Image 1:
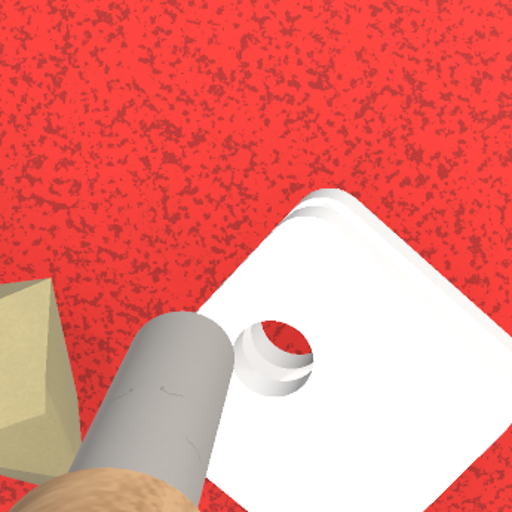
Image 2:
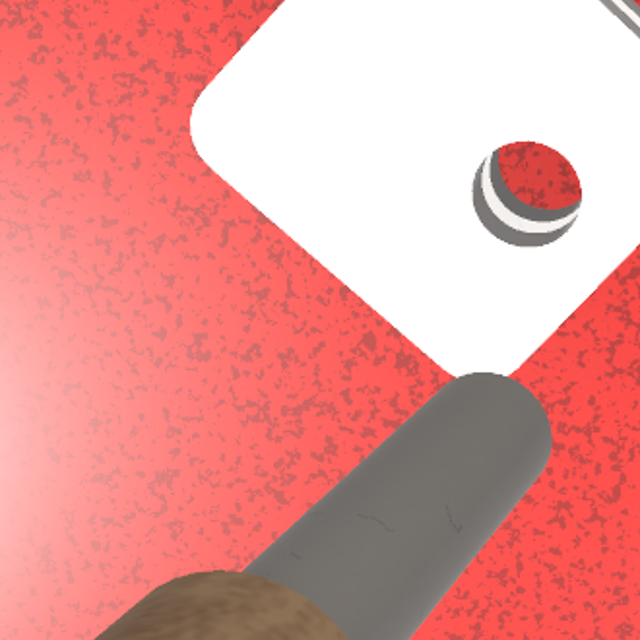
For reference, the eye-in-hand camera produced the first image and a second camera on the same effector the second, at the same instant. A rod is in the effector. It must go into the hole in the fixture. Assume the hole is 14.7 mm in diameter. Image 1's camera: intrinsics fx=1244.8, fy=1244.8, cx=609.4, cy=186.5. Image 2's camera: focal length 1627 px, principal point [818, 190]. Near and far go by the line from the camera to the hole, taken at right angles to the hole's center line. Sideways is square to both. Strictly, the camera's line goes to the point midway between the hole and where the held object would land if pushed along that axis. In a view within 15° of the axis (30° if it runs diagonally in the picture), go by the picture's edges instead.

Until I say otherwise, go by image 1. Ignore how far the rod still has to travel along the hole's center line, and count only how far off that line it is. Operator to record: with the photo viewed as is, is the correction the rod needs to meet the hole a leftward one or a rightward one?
Rightward

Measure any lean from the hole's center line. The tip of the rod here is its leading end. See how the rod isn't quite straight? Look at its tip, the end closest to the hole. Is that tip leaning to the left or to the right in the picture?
Left

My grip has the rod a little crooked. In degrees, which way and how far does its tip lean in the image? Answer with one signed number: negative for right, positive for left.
10°

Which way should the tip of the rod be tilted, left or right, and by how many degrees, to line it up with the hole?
Right, 10 degrees

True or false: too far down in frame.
False

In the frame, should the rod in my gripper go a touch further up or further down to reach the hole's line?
down
